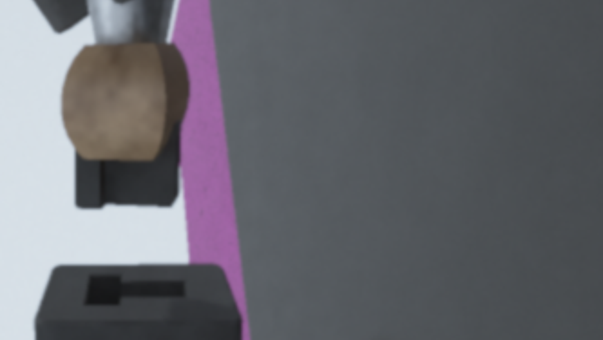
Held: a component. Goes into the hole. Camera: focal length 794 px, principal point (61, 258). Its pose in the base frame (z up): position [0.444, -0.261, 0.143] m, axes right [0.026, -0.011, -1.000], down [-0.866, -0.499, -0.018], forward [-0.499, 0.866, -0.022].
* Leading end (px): (130, 202)
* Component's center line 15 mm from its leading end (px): (132, 57)
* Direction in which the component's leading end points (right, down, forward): [0.01, 0.96, 0.27]
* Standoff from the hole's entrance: 10.3 mm
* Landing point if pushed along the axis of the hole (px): (131, 293)
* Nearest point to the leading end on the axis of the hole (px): (136, 198)
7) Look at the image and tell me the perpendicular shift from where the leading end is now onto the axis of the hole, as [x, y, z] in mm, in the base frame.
[-0.3, 1.5, -0.8]
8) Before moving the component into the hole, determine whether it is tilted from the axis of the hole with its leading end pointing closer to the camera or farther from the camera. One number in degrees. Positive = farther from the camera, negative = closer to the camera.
0
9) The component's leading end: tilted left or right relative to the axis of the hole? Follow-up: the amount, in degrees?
Left, 1°
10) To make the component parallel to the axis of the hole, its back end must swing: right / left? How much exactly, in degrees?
Left, 1°
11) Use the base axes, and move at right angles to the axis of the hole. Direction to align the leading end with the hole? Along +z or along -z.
-z
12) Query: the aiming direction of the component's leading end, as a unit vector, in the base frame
[-0.97, -0.25, -0.03]
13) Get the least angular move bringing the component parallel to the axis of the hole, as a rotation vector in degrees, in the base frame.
[0, -1, 0]
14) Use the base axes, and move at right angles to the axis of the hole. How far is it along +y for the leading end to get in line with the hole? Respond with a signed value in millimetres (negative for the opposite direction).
1.5
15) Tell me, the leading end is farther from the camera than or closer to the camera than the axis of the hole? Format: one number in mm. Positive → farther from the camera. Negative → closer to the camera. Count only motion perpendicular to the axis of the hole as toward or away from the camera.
-1.6
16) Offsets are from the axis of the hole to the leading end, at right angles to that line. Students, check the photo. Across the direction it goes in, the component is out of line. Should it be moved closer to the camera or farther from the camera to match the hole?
Farther
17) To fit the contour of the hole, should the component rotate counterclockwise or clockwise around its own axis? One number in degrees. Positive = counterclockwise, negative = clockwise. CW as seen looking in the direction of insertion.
10
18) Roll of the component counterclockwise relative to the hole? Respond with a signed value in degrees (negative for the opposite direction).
-10
